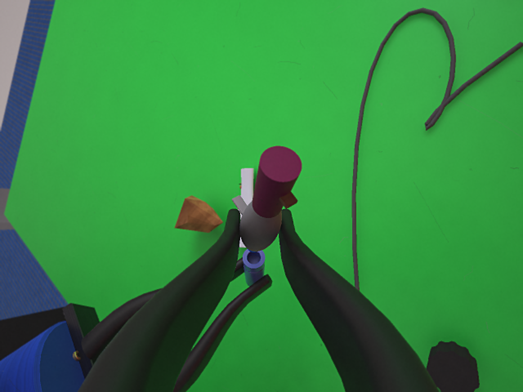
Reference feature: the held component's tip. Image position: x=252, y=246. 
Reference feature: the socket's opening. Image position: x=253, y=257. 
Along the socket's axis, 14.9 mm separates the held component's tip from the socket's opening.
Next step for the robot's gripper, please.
Tilt the held component's rear end 7 deg left and 5 deg away from the camera, pivoting on its leading end. Then guide it straight in.
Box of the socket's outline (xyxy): [247, 251, 260, 263]
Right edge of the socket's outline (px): x=260, y=257
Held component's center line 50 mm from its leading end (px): x=269, y=196
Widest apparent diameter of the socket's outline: 14 px
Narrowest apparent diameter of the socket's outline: 13 px
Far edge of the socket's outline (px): x=253, y=251
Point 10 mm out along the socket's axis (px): x=253, y=249
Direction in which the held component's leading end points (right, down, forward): [-0.13, 0.46, 0.88]
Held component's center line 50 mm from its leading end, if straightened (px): x=250, y=185
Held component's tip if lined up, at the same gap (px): x=253, y=245
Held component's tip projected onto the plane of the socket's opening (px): x=253, y=257
